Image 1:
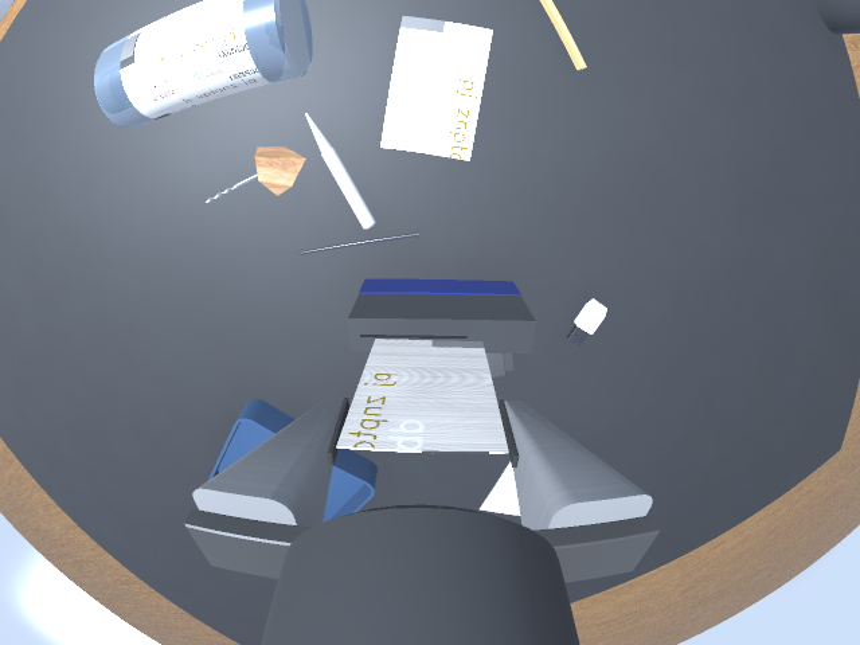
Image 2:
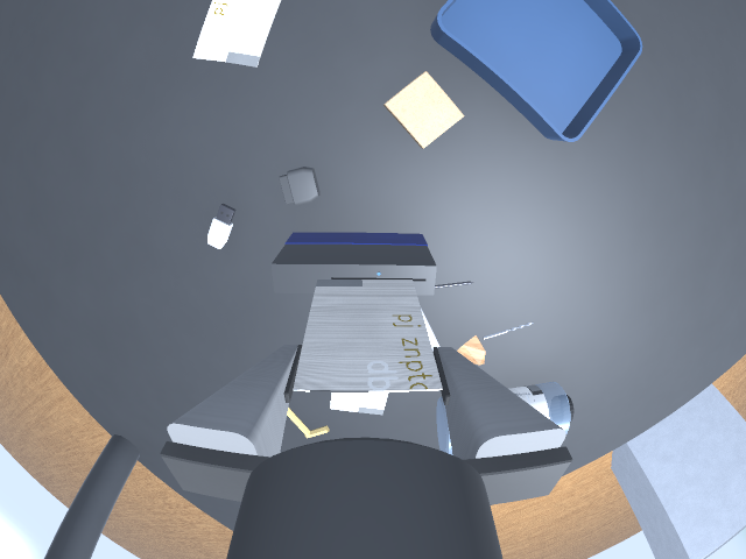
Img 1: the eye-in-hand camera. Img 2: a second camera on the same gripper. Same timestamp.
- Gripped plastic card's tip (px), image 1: (428, 340)
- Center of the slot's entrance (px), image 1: (413, 336)
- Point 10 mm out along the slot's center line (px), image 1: (412, 345)
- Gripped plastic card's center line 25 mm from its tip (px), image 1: (427, 363)
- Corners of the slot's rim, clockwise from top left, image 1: (361, 334), (466, 336), (465, 338), (361, 337)
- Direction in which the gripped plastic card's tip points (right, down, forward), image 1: [0.03, -0.38, 0.92]
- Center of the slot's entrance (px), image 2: (378, 279)
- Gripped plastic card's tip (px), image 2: (365, 279)
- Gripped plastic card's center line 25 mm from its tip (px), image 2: (365, 302)
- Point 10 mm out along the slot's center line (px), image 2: (379, 286)
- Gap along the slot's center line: 2.8 mm
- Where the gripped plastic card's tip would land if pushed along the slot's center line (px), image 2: (365, 277)
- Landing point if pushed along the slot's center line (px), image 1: (428, 338)
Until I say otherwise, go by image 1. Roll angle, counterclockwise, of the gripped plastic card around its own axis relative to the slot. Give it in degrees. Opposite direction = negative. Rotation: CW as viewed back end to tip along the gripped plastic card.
0
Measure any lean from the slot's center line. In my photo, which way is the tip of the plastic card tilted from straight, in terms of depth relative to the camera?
Away from the camera
